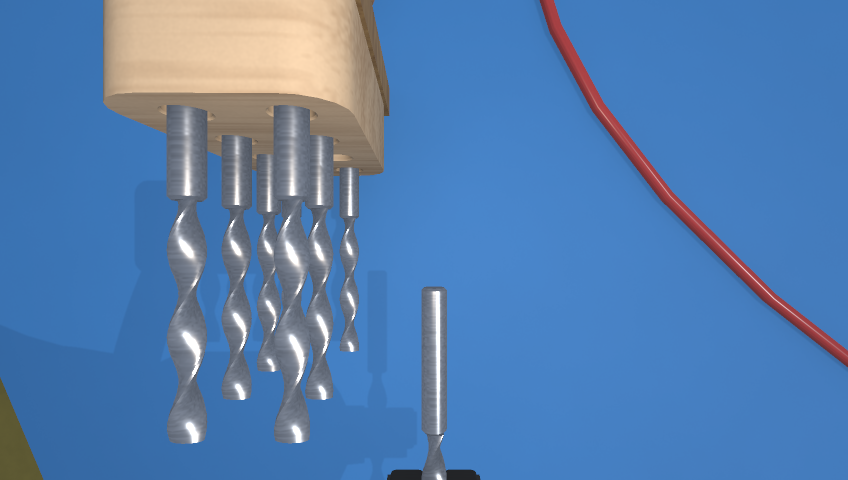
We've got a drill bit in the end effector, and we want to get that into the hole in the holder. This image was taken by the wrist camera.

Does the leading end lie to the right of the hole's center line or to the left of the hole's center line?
Right
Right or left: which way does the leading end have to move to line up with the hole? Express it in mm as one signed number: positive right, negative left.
-27
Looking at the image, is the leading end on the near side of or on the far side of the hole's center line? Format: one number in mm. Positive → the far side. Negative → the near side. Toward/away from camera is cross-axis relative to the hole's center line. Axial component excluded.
-16
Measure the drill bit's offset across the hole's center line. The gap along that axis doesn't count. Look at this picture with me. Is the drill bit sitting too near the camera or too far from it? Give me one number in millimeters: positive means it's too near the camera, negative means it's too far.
+16 mm
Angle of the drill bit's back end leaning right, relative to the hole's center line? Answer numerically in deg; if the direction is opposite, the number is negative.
0
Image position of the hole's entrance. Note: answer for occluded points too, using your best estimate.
[337, 157]
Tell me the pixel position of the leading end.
[434, 287]
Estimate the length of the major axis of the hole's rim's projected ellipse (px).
30 px
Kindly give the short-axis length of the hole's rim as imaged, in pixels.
6 px
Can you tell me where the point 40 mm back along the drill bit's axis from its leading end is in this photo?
[434, 437]
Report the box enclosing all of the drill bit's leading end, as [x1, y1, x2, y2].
[424, 286, 444, 288]
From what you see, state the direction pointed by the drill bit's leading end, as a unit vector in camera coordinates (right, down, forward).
[0.00, -1.00, 0.00]
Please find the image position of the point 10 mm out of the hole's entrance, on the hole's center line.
[337, 190]
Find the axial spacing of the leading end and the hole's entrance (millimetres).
38 mm
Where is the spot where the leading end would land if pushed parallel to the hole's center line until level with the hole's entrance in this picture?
[434, 147]
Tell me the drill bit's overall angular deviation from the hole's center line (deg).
0°
